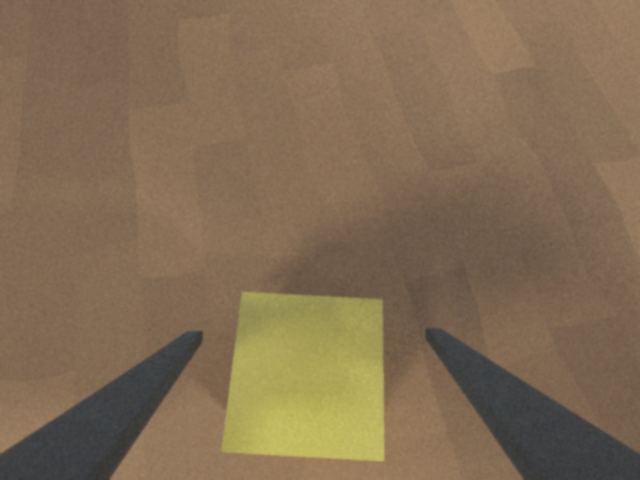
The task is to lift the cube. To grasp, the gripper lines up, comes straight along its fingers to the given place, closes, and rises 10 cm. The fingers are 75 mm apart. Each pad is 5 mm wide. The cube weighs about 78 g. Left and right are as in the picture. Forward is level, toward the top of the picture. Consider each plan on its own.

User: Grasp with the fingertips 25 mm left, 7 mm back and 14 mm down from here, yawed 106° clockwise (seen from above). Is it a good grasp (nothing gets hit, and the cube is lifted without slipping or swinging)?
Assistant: No.

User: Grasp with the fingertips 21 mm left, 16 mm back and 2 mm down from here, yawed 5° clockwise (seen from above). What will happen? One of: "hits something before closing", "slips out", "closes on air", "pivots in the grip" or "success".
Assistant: hits something before closing

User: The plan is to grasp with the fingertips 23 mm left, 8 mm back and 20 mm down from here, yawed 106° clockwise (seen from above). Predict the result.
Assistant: A finger catches its edge, and pushes it aside.

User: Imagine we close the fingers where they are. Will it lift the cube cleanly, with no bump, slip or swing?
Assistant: Yes

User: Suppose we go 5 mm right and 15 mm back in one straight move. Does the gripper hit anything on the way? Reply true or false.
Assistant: false

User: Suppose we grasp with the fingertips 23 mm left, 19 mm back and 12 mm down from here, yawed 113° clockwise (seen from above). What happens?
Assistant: It slips out as the fingers close.

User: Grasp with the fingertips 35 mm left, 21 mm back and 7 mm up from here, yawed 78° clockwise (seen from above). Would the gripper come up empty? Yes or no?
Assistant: Yes

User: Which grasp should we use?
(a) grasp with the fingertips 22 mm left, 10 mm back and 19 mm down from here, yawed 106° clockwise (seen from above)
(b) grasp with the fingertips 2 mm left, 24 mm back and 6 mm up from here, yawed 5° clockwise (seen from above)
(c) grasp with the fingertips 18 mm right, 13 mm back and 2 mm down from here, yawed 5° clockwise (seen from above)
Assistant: (b)

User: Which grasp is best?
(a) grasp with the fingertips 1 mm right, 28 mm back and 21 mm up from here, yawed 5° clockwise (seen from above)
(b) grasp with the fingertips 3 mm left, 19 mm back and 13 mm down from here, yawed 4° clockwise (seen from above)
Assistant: (b)
